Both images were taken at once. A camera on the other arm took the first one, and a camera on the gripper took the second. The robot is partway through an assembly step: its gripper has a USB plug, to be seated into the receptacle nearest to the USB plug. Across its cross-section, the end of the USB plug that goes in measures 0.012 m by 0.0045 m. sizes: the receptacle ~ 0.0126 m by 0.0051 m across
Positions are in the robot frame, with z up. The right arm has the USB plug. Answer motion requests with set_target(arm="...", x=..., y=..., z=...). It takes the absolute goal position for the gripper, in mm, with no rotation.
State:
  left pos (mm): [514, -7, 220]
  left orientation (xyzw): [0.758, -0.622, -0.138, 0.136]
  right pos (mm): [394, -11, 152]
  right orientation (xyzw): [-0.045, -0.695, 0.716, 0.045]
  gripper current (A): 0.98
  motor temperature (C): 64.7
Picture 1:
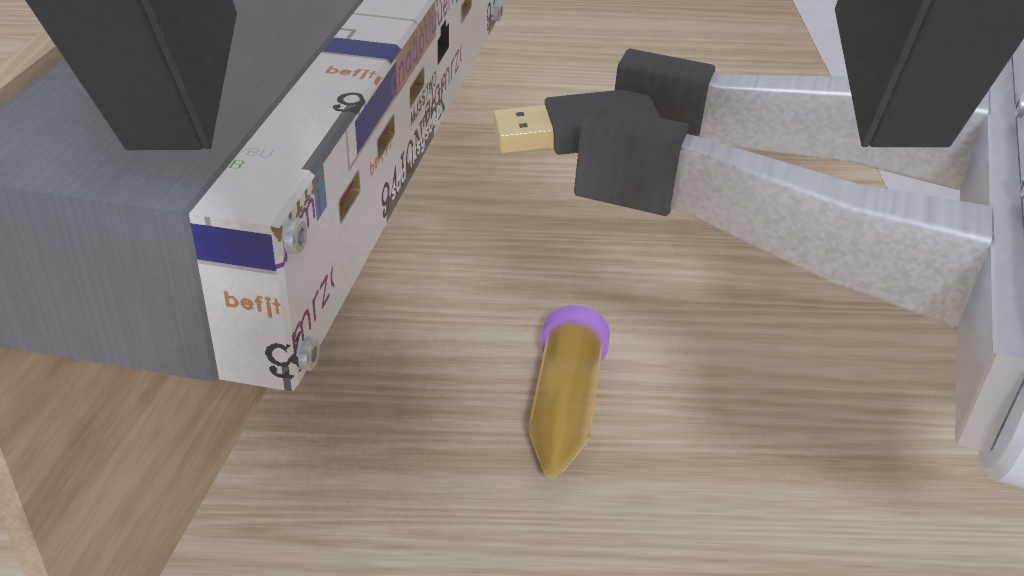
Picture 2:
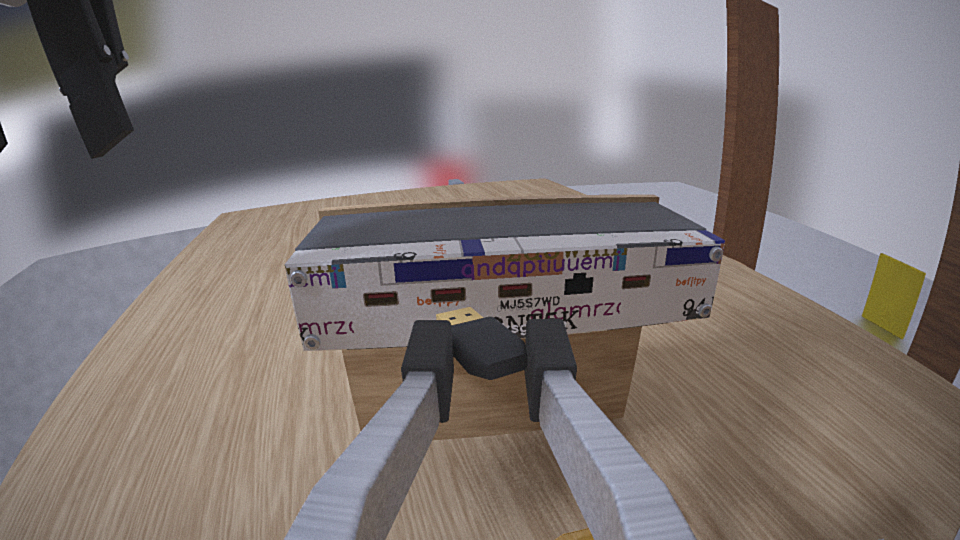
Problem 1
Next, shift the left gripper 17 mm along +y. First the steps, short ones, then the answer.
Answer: Now at [514, -7, 220]
Move by [0, 17, 0]
x: 514 + 0 = 514
y: -7 + 17 = 10
z: 220 + 0 = 220
=> set_target(arm="left", x=514, y=10, z=220)
